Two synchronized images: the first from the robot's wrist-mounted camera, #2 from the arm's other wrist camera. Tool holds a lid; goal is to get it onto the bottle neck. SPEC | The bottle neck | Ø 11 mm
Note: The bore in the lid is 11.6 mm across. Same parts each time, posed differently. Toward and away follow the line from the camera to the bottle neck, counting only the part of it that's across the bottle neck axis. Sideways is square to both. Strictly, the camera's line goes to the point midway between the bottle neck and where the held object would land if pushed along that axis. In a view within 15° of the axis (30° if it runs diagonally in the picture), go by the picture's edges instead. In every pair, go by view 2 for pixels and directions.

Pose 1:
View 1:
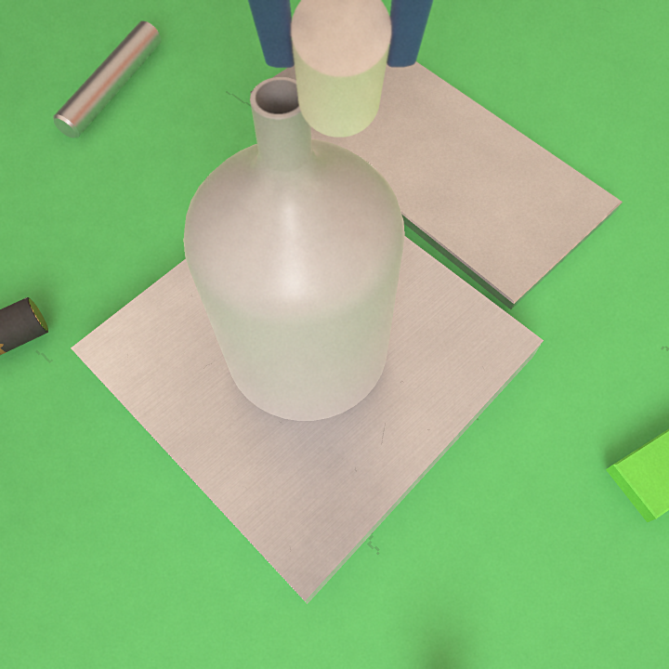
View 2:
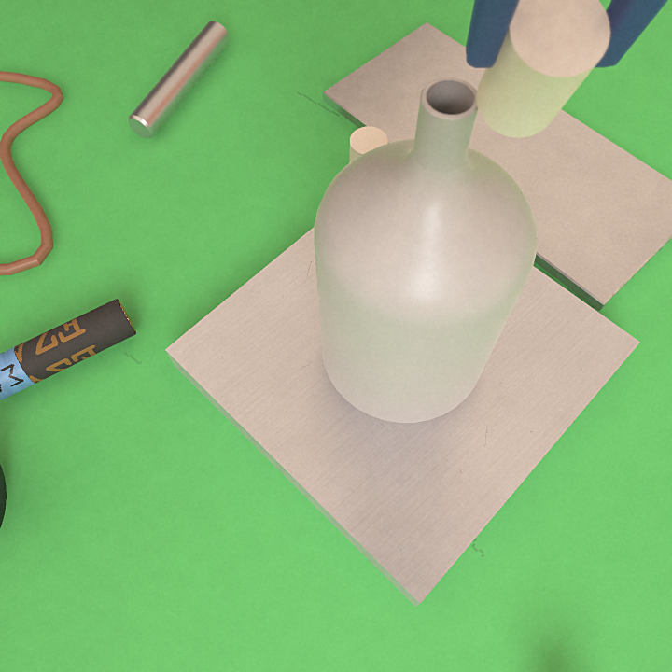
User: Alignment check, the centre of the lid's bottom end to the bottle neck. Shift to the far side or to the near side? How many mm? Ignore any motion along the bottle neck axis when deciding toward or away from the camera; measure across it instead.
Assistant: 0.4 mm to the far side
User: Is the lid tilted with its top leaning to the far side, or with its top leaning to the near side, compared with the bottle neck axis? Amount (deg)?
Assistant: 20° to the near side
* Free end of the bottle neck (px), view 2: (450, 97)

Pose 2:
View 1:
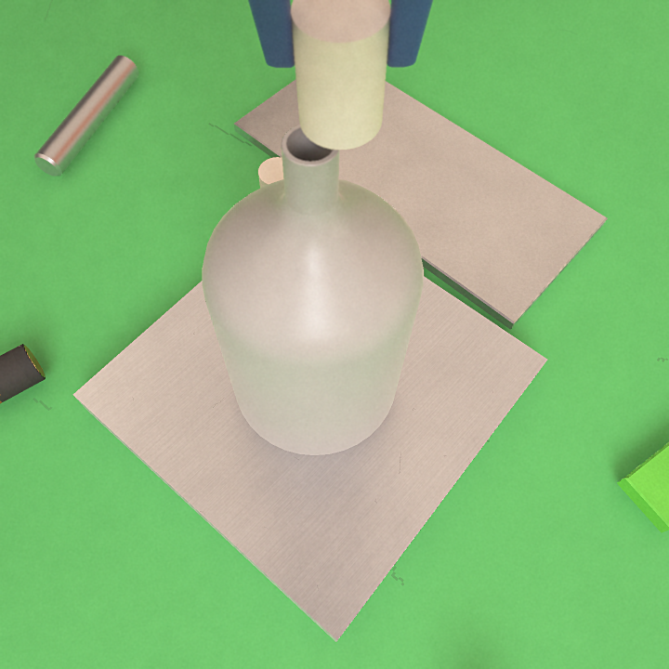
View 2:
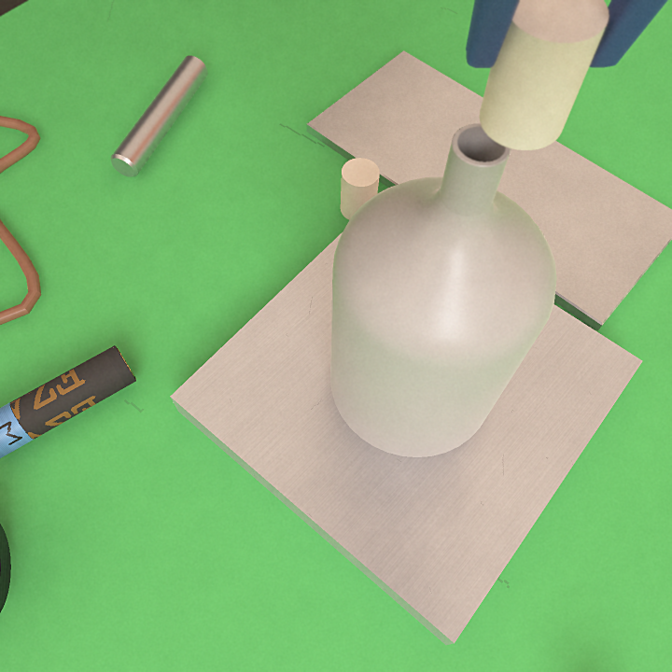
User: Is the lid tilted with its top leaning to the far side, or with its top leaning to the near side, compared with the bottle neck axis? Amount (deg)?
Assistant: 2° to the near side
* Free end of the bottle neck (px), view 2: (481, 144)

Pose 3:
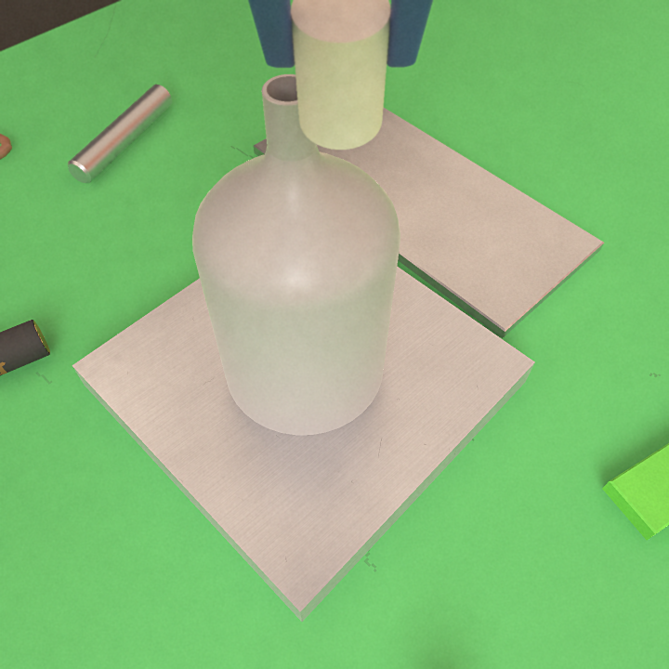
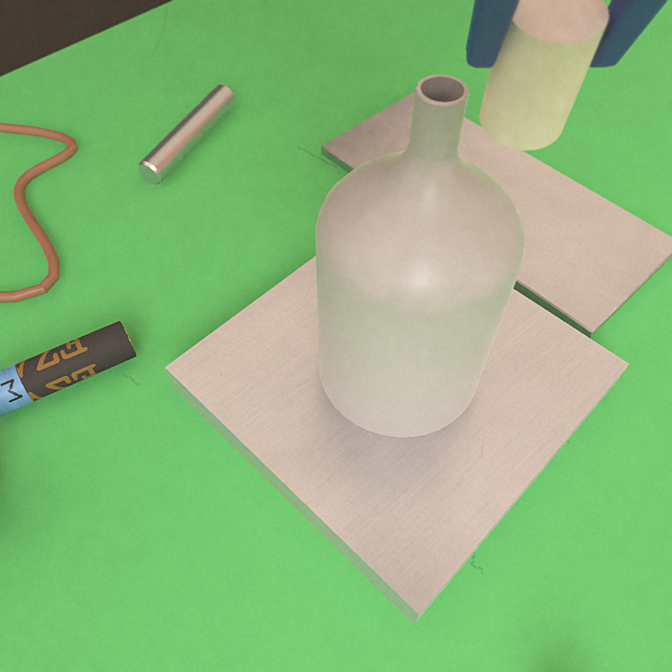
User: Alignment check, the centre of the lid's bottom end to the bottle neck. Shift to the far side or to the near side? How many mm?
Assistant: 17.8 mm to the far side
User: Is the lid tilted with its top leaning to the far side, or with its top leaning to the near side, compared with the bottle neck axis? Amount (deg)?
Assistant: 9° to the near side
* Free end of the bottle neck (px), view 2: (442, 89)

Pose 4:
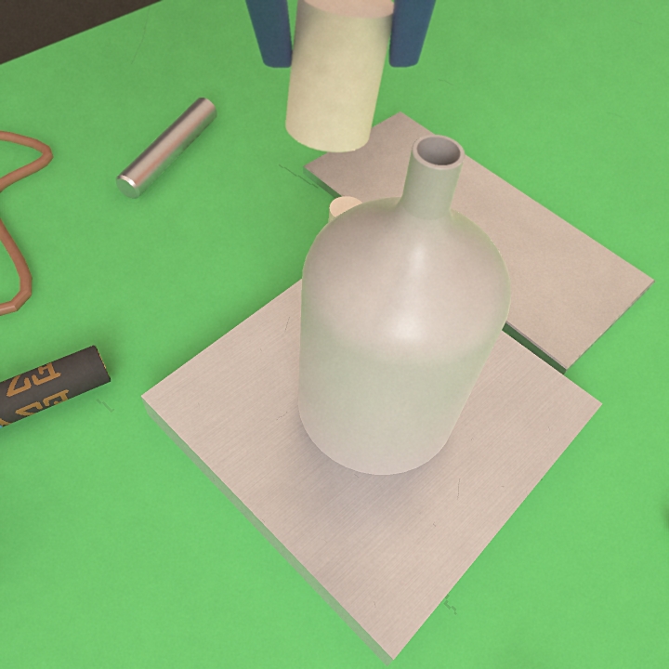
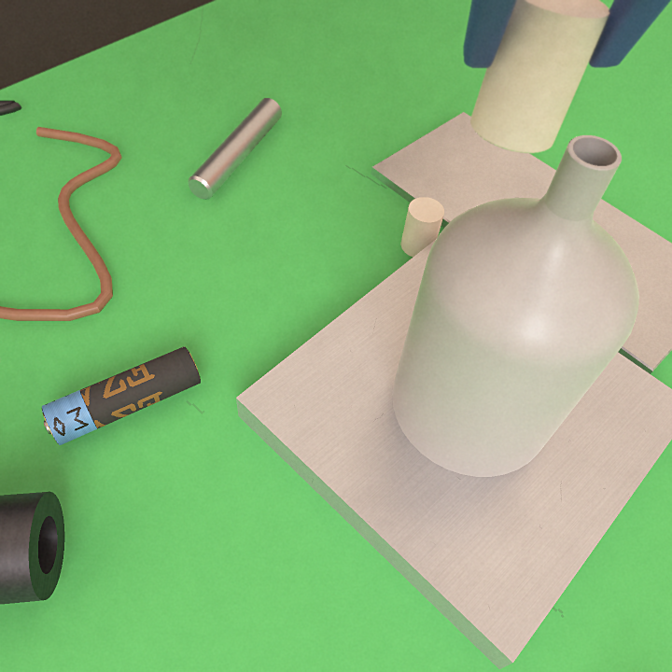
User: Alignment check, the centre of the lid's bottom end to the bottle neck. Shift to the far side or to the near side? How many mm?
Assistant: 22.0 mm to the far side
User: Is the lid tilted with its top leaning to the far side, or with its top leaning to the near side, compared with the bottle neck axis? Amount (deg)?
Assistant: 10° to the far side
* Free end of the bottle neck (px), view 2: (594, 151)
